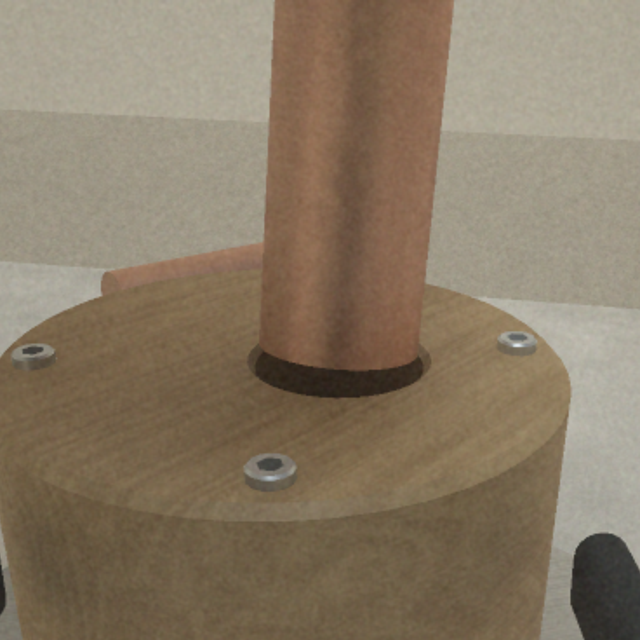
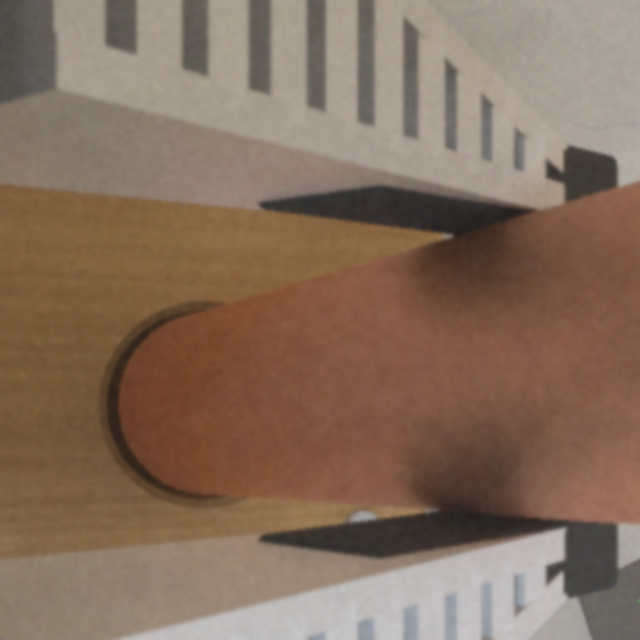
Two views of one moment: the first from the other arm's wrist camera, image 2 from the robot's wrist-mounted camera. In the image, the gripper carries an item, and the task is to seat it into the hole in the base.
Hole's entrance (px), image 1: (339, 358)
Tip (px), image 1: (338, 346)
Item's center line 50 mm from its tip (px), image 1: (362, 23)
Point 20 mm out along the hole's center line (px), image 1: (339, 241)
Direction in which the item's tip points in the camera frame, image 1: [-0.08, 0.94, 0.33]
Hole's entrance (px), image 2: (207, 404)
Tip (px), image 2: (209, 403)
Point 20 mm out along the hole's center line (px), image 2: (238, 403)
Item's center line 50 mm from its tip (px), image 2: (364, 386)
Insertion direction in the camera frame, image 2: [-0.44, 0.03, 0.90]
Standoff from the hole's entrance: 2.0 mm
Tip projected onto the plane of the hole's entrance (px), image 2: (206, 403)
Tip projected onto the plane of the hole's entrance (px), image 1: (338, 358)
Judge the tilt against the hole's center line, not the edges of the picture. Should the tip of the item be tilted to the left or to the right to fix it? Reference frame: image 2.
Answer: The tip should be tilted to the right.
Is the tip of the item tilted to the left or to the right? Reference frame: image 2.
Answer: The tip is tilted to the left.
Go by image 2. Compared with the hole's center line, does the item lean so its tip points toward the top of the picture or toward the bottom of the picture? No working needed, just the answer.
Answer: Down
